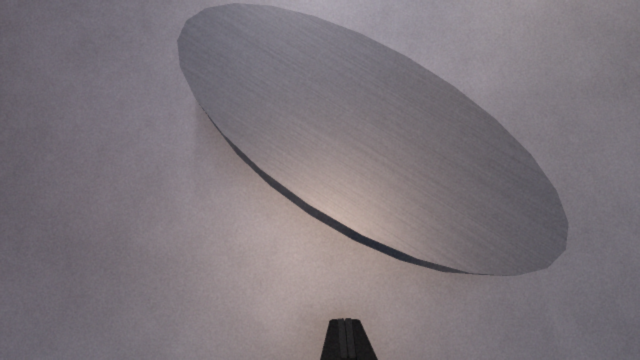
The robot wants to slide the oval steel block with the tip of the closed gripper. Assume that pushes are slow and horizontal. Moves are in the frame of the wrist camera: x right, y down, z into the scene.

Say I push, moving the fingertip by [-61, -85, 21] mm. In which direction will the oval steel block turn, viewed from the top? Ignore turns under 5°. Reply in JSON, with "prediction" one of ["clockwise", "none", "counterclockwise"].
{"prediction": "none"}

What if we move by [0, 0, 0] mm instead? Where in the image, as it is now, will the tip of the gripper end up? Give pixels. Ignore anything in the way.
[344, 325]

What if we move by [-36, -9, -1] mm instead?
[242, 302]

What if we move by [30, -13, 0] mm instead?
[429, 289]
